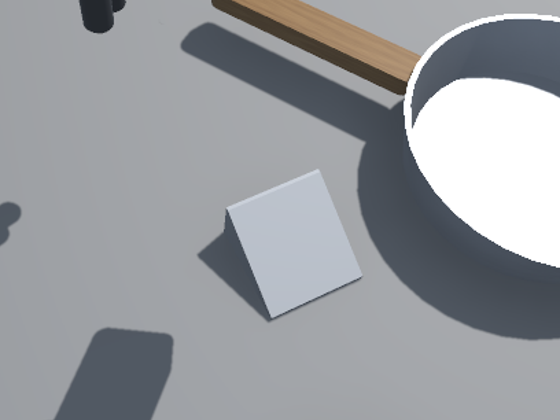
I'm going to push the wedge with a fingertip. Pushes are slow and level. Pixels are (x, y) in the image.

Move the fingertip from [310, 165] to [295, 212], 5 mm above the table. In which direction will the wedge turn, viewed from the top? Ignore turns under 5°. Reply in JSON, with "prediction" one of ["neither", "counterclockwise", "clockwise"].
{"prediction": "clockwise"}
